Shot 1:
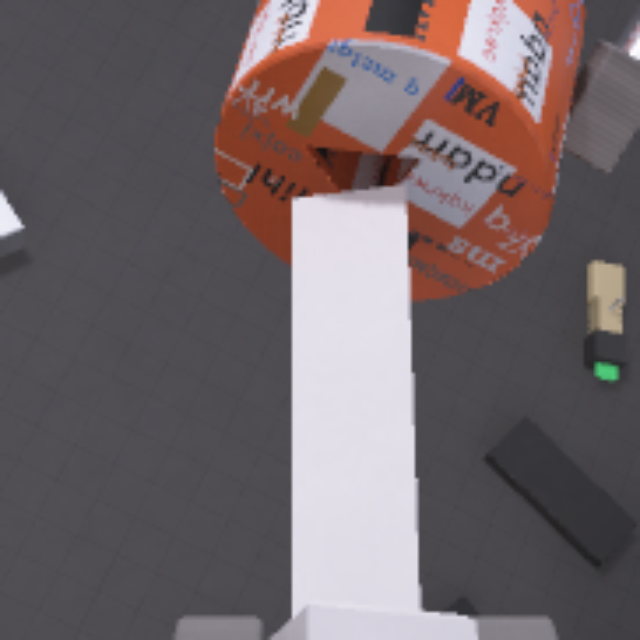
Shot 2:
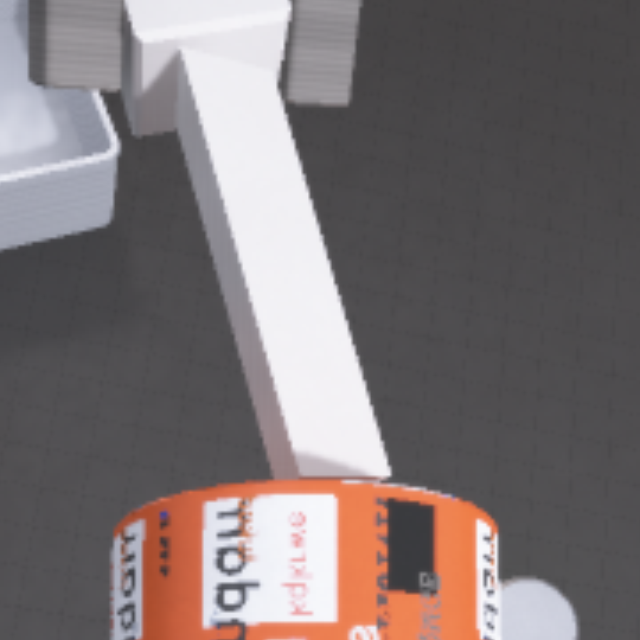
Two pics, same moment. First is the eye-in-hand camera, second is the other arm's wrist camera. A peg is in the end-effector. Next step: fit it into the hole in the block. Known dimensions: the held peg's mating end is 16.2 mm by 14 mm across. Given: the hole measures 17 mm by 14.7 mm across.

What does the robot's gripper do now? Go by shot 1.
Swing the peg's back end 13.6° left and 5.4° towards the camera, pivoting on its leading end. Roll it 5.9° clockwise, as seen from its back end. Then push it straight in.
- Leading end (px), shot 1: [353, 211]
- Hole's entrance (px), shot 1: [363, 178]
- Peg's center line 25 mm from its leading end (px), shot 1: [356, 365]
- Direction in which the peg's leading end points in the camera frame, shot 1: [0.00, -0.95, 0.31]
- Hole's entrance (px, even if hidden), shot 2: [324, 537]
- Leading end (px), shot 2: [325, 490]
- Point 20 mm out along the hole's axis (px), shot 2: [323, 394]
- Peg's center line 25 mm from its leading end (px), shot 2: [277, 321]
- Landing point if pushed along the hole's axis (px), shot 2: [325, 537]
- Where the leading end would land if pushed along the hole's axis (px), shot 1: [362, 178]
